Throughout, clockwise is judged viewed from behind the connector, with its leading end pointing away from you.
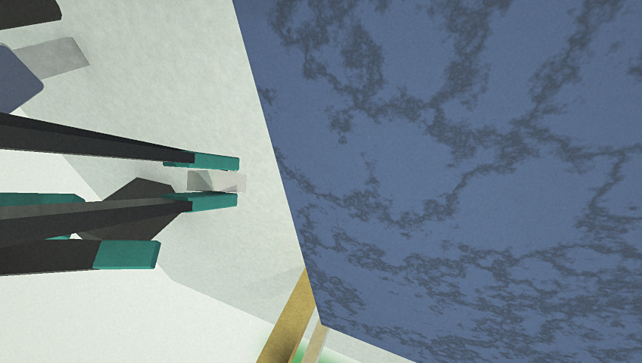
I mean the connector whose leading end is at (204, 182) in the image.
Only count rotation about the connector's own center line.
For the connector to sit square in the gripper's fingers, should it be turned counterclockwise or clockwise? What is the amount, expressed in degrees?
4.6° counterclockwise
